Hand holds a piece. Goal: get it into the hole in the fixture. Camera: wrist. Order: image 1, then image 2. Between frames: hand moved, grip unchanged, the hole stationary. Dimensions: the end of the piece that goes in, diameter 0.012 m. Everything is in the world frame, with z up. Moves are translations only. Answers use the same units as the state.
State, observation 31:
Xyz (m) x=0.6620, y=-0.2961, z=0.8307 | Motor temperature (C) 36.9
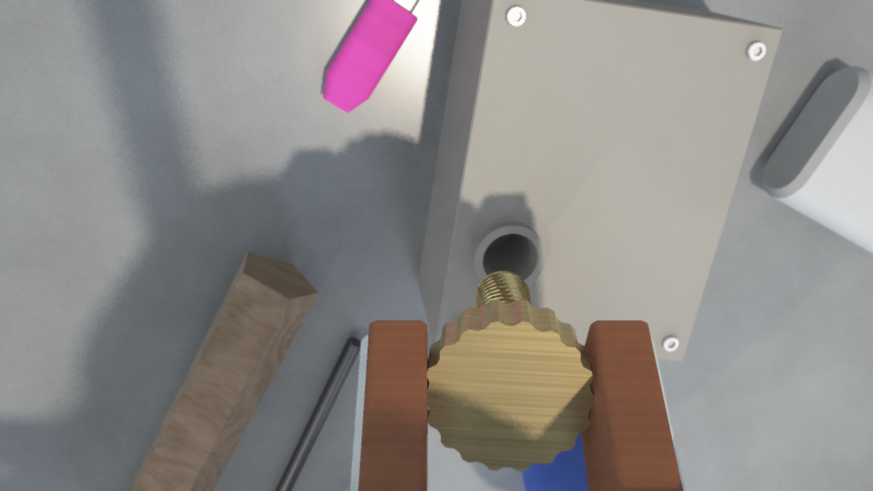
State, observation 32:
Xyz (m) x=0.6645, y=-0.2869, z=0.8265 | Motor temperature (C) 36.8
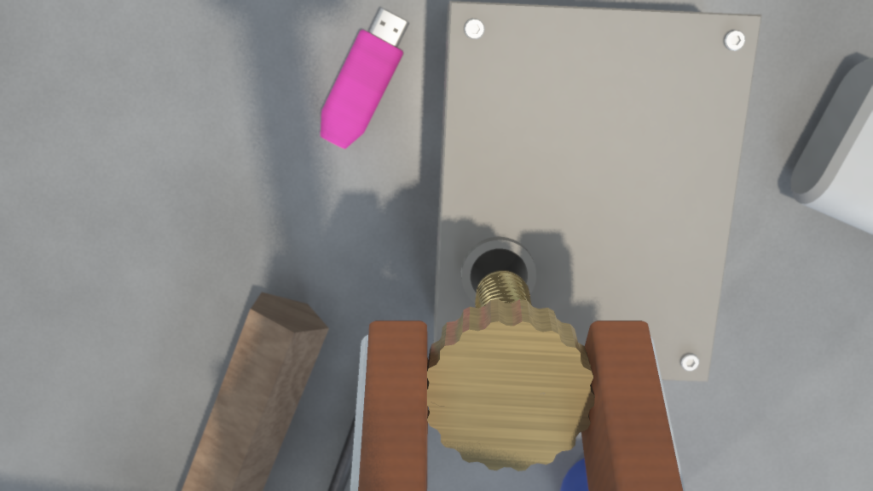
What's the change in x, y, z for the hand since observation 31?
x=0.0025, y=0.0092, z=-0.0042
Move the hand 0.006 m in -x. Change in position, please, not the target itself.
x=-0.0060, y=0.0000, z=0.0000
